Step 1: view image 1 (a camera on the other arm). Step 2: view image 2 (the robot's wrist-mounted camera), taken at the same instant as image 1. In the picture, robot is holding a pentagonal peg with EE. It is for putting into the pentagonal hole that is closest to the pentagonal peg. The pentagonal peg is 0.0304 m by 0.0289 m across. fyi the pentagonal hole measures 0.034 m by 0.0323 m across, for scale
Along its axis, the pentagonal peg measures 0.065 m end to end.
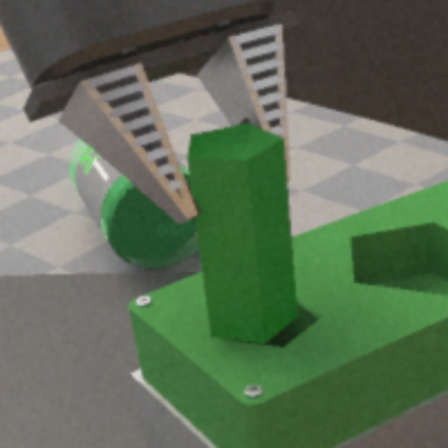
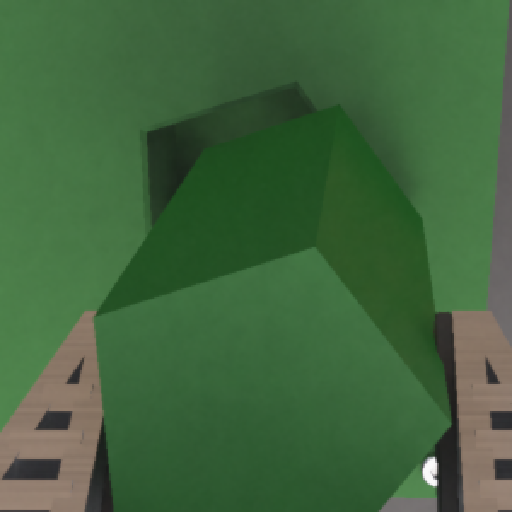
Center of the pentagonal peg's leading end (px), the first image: (250, 319)
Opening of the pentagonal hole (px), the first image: (267, 319)
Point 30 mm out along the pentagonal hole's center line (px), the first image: (260, 243)
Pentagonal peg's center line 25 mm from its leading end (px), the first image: (243, 255)
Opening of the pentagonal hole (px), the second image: (254, 213)
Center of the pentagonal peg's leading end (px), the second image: (304, 218)
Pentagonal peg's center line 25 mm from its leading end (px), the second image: (292, 275)
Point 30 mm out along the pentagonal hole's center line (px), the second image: (229, 280)
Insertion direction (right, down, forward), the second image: [0.00, -0.41, 0.91]
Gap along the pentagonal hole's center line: 3.1 mm
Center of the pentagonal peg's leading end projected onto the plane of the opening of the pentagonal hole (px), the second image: (305, 212)
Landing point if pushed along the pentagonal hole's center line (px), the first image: (251, 326)

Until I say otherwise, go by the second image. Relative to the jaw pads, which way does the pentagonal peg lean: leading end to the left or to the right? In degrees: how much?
0°

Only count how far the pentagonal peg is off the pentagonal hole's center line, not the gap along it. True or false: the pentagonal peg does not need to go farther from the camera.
False

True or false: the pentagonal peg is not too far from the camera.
True

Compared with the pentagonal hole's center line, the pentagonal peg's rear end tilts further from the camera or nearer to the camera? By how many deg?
0°

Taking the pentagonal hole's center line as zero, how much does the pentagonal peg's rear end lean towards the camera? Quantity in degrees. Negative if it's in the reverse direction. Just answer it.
0
